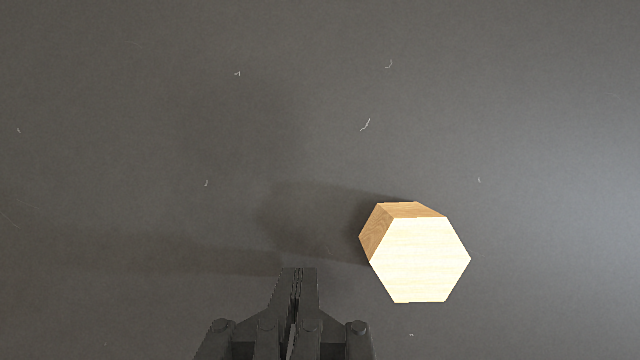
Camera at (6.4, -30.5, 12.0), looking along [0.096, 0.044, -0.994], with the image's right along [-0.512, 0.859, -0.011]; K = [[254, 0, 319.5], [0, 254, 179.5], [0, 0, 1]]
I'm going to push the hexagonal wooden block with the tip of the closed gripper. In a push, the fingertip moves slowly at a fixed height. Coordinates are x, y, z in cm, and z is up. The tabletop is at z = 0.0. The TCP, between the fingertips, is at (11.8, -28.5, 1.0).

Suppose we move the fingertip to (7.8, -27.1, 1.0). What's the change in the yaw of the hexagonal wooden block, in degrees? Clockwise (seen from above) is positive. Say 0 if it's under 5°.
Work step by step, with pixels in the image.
The push goes from (299, 279) to (371, 221).
In the image, it goes mostly right.
The center of mass is at (407, 246). Projected to the push's height, it's at (403, 242).
The push's line passes above the center of mass.
Pushing right, above the center of mass, turns it clockwise.
Answer: 32
